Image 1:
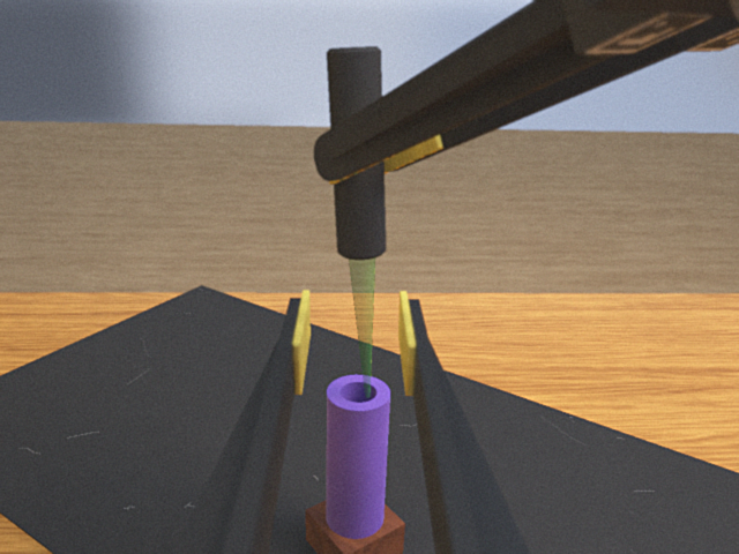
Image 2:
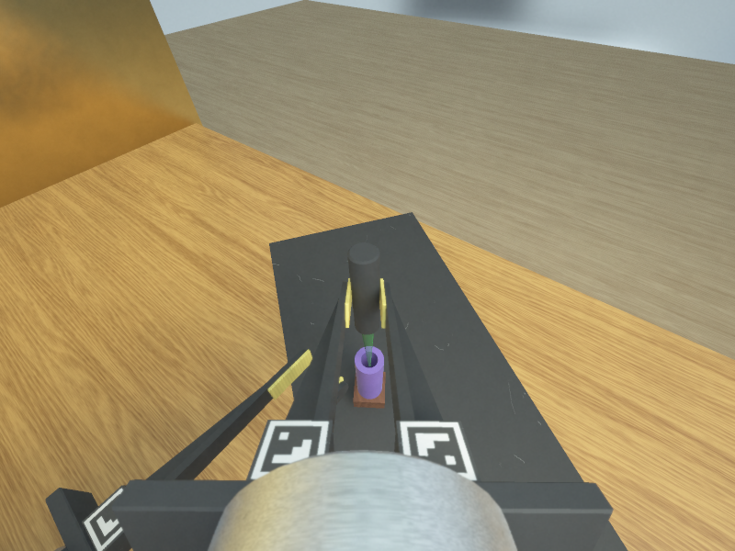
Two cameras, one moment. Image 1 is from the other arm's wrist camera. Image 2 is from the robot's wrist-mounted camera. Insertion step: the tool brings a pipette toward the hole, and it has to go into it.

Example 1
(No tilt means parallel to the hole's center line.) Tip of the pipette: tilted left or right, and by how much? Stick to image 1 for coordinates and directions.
Right by 3.8°
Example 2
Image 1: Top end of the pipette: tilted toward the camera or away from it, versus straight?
Away
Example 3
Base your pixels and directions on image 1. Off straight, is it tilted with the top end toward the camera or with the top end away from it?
Top away
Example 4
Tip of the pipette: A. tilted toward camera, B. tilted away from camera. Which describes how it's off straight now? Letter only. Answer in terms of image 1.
A
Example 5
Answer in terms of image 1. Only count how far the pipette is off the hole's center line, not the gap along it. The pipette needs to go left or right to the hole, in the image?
Left
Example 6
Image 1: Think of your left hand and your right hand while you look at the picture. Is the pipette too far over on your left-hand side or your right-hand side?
It's too far over on the right-hand side.
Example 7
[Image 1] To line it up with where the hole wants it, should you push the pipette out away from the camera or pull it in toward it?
Push out
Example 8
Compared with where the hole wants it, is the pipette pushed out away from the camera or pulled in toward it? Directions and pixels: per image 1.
Pulled in
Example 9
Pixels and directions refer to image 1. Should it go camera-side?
No.
